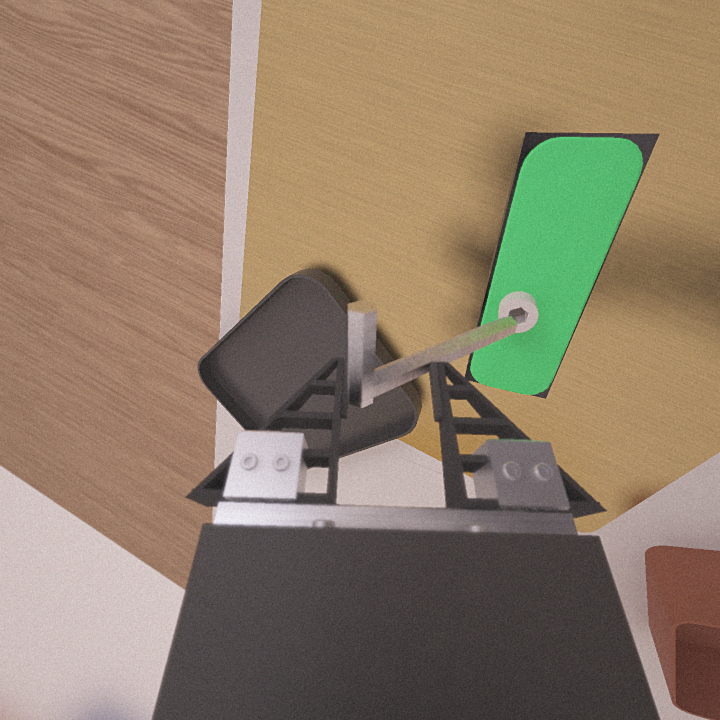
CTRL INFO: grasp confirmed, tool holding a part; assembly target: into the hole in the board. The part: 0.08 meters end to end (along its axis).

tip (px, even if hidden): (509,324)
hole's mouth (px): (517,316)
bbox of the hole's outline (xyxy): [507, 307, 528, 324]
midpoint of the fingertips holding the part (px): (389,363)
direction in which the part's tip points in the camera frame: [0.82, -0.31, 0.49]
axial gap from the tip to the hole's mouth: 13.8 mm
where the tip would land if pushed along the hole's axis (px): (509,312)
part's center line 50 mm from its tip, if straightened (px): (509,391)

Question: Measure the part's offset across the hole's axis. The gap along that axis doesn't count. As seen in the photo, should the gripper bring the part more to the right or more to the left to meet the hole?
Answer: It should bring it more to the right.

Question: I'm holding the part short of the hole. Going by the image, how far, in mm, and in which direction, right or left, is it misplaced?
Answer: 3.4 mm, left

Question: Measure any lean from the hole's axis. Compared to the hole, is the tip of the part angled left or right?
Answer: Right.

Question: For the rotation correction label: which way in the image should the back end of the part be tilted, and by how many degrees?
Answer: Right, 32°

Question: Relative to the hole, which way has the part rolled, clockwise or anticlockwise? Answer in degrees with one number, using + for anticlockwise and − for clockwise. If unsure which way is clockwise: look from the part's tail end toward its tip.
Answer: 0

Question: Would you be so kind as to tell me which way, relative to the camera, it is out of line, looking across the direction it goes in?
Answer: Toward the camera
